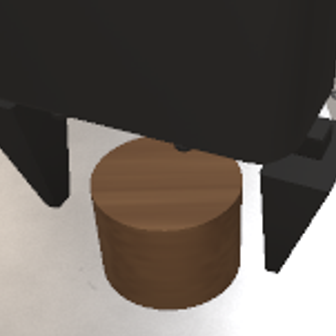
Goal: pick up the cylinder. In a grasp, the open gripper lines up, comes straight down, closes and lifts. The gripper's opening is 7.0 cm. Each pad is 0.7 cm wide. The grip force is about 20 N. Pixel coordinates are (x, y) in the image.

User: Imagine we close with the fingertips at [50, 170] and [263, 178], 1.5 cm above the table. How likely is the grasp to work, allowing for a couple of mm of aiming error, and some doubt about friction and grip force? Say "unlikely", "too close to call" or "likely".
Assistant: unlikely
